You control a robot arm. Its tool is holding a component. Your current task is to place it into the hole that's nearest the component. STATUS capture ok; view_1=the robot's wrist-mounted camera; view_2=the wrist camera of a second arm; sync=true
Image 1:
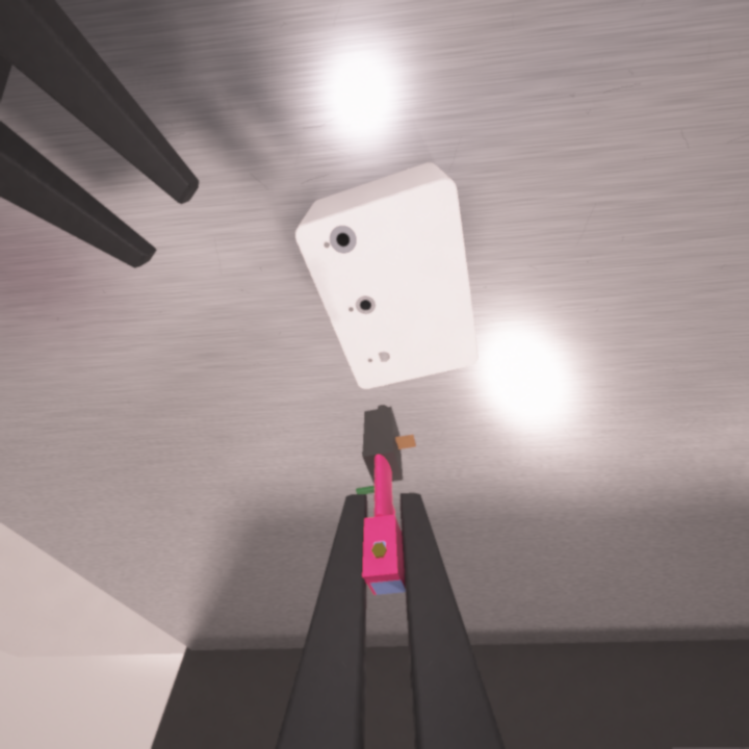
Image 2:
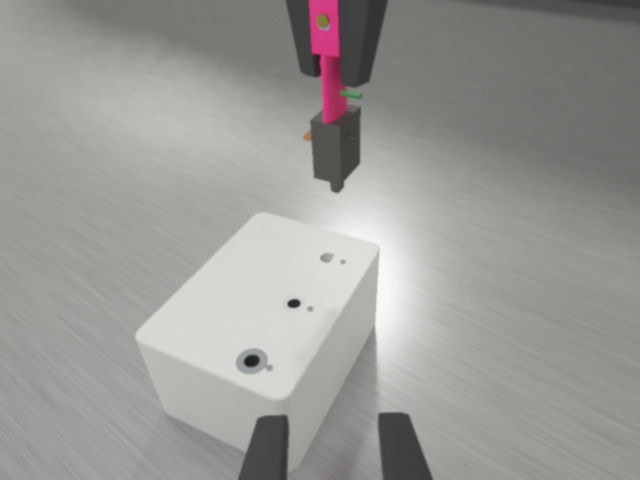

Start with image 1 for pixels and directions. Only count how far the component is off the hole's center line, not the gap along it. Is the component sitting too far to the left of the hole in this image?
Yes

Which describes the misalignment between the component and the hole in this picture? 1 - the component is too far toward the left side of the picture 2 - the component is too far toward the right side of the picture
1

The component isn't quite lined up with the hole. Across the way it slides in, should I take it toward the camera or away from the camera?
toward

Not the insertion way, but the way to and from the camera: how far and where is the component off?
5 mm too far from the camera
